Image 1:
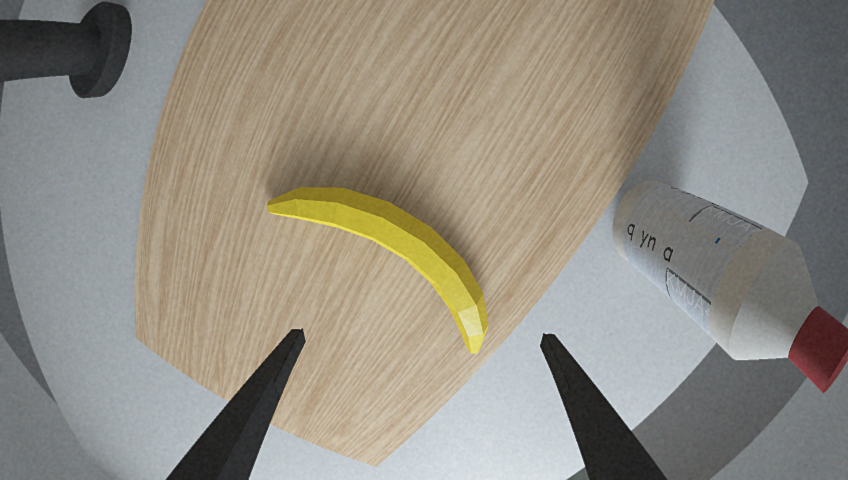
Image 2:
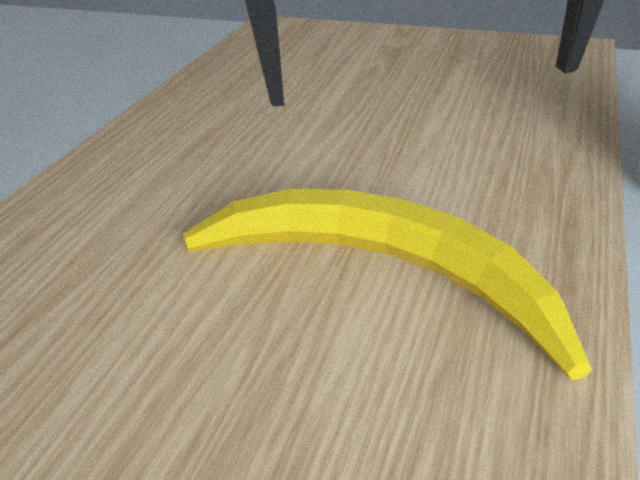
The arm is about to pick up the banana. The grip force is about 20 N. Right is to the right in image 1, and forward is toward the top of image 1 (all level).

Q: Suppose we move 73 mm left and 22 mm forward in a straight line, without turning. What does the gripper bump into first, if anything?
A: Nothing
